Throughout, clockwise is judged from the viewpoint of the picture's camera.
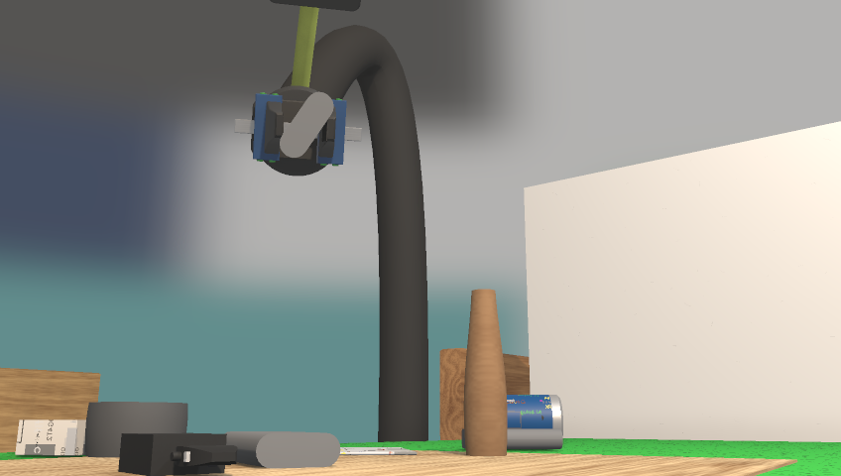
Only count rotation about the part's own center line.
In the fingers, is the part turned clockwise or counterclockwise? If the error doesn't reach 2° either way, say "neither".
clockwise
